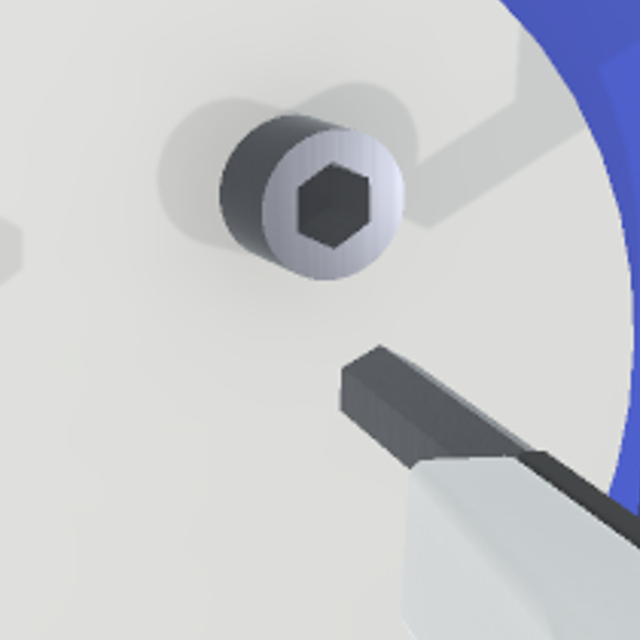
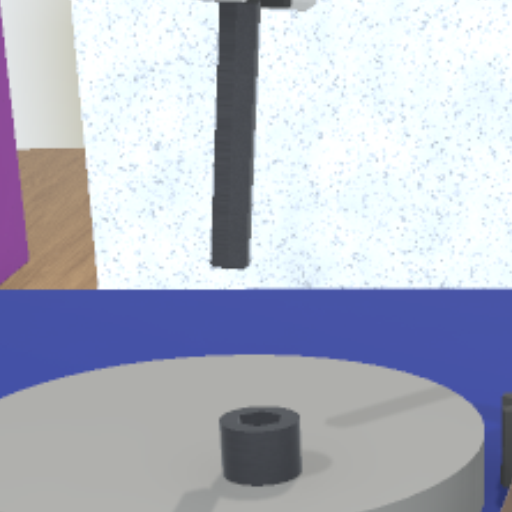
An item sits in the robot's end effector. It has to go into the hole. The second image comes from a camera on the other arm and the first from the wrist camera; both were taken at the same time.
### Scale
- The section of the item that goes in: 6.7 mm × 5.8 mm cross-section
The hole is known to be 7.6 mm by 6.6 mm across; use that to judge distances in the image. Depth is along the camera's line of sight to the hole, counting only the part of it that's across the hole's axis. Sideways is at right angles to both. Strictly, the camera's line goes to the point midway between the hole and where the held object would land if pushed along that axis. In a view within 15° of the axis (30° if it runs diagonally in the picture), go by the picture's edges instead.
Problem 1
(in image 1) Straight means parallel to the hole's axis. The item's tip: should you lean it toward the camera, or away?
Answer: toward
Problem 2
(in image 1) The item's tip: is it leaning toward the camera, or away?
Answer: away
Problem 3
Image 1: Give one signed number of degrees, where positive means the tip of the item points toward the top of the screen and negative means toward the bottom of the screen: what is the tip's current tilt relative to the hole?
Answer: 4
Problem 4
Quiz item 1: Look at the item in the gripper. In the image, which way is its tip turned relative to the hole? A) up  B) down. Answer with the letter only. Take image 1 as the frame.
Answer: A
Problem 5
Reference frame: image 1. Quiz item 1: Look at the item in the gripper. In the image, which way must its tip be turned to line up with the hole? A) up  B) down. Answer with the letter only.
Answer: B
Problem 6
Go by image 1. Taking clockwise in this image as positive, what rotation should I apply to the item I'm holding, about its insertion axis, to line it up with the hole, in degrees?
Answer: -4°
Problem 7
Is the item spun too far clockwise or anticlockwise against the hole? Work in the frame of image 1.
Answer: clockwise
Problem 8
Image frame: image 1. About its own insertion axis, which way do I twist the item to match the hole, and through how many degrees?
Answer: Counterclockwise, through 4 degrees.
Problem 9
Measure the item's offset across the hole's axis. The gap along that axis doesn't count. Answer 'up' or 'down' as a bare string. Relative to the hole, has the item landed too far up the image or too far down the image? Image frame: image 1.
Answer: down
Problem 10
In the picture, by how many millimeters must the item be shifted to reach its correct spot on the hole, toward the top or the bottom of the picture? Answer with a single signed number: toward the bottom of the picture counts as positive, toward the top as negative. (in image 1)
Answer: -11.6 mm
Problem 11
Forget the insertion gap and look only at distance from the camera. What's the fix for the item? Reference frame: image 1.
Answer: Move it away from the camera.
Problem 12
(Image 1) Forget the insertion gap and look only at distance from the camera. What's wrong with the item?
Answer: Too close to the camera.
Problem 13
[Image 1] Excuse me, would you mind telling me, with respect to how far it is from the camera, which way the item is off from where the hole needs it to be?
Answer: Too near the camera
